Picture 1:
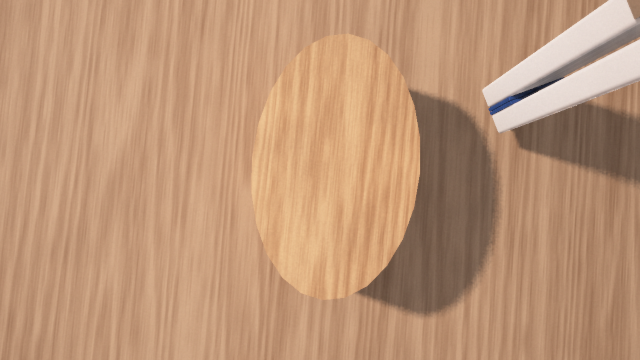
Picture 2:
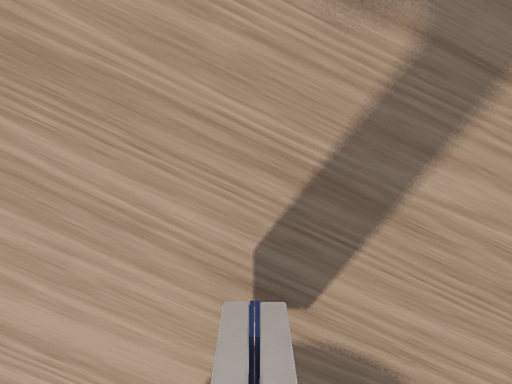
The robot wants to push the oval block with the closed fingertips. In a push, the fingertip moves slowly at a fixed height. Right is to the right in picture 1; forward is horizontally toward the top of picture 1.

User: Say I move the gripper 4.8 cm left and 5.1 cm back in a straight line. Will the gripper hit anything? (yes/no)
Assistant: yes
